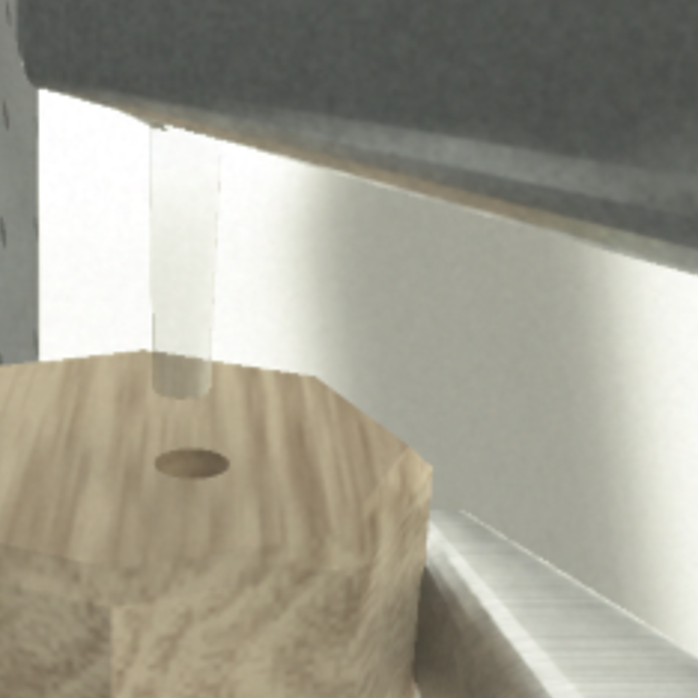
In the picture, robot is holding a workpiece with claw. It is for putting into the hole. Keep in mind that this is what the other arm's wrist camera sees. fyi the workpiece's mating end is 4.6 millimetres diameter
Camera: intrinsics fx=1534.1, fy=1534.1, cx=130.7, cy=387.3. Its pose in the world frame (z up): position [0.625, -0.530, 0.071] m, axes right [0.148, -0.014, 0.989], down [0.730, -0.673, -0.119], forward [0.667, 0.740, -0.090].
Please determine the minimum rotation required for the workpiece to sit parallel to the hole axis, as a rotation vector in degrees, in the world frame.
[0, 0, 1]
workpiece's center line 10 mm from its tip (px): (183, 238)
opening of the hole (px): (191, 463)

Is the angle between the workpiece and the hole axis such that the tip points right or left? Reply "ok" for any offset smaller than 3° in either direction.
ok

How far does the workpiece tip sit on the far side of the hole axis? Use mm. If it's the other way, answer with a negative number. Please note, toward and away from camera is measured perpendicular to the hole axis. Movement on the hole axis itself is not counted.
-2.8

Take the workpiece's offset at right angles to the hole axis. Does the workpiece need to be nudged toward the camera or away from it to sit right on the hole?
Away from it
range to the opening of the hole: 10.4 cm
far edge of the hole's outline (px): (191, 448)
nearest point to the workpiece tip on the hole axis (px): (193, 374)

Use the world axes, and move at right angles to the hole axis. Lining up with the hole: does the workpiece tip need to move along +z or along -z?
+z
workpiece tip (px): (181, 389)
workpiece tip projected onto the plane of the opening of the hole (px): (179, 480)

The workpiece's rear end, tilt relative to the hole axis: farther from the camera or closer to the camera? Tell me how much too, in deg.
1° farther

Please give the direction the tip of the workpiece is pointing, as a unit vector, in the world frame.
[0.91, -0.38, -0.15]
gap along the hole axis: 6.4 mm
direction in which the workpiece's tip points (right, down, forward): [-0.01, 0.94, 0.34]
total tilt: 1°
